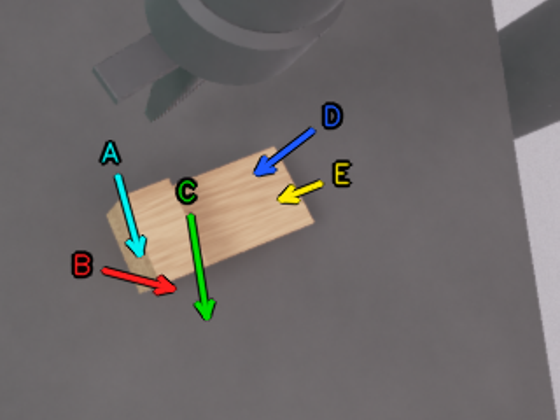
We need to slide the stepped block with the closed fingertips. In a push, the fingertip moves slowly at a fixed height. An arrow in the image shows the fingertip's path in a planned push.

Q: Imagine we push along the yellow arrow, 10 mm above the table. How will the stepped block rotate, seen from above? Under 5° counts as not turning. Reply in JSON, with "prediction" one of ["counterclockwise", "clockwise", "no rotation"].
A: {"prediction": "no rotation"}
